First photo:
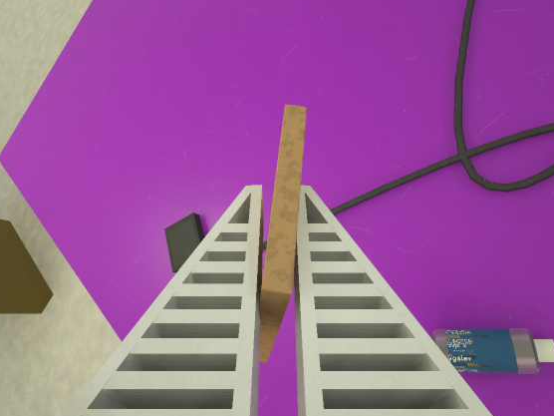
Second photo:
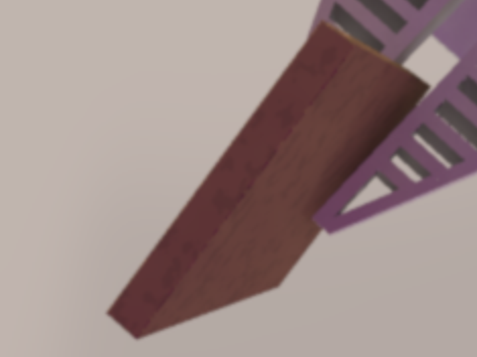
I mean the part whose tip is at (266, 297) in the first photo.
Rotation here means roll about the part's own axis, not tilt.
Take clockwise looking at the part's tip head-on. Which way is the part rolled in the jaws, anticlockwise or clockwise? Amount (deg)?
6 degrees anticlockwise
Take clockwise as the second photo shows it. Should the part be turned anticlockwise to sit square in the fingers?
No
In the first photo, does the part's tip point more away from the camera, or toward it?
Away
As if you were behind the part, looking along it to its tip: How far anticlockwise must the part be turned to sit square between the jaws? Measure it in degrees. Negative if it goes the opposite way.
6
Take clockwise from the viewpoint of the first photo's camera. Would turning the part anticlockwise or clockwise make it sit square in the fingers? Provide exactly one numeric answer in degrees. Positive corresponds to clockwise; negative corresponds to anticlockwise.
-6
